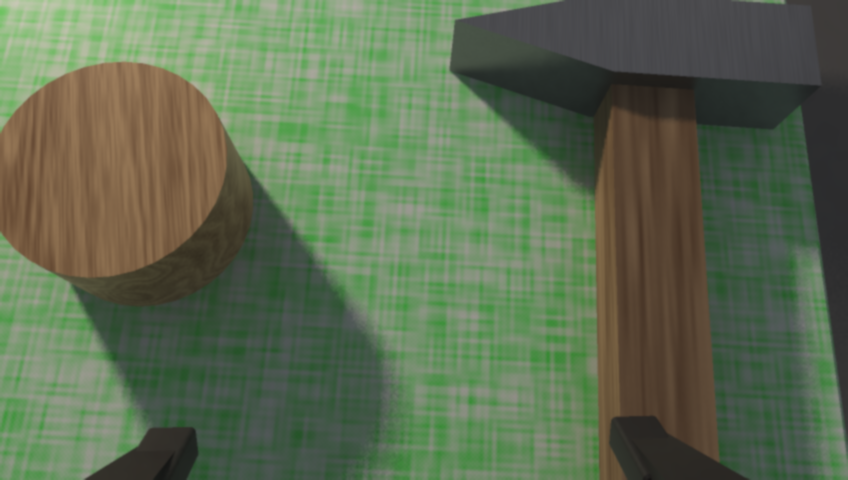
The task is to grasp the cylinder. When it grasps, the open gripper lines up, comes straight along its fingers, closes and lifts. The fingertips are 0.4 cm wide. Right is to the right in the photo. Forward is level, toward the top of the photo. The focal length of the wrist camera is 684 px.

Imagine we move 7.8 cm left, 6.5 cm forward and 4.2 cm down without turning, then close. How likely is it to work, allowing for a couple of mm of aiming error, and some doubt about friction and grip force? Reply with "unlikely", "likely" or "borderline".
likely
